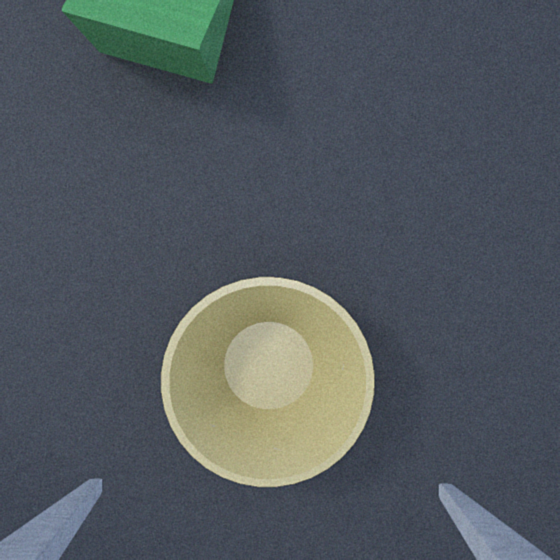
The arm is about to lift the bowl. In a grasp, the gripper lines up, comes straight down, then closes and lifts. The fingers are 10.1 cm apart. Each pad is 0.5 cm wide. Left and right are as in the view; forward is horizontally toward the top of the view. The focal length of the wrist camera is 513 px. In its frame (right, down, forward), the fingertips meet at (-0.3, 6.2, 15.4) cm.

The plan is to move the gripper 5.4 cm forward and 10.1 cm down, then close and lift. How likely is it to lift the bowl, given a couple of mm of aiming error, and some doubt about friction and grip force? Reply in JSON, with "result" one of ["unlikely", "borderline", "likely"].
{"result": "unlikely"}

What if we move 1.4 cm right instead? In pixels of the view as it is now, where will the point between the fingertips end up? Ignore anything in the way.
(317, 487)

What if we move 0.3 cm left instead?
(259, 487)

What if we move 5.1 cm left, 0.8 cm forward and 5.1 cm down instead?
(144, 406)

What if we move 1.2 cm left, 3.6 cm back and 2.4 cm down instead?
(238, 554)

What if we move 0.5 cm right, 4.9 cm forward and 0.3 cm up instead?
(288, 328)

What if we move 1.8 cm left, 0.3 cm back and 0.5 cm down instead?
(213, 489)

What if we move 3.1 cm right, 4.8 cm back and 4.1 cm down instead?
(352, 556)
